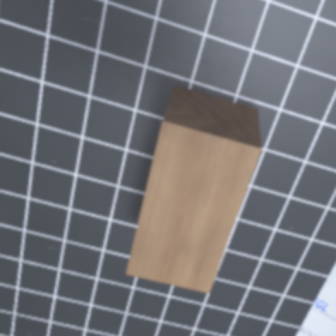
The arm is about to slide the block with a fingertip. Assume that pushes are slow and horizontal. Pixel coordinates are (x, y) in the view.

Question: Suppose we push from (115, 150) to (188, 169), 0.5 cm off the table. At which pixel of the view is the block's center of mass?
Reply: (192, 191)

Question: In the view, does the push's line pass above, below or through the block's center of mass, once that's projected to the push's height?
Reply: Through it

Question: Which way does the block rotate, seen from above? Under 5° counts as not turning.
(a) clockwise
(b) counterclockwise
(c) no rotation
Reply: c
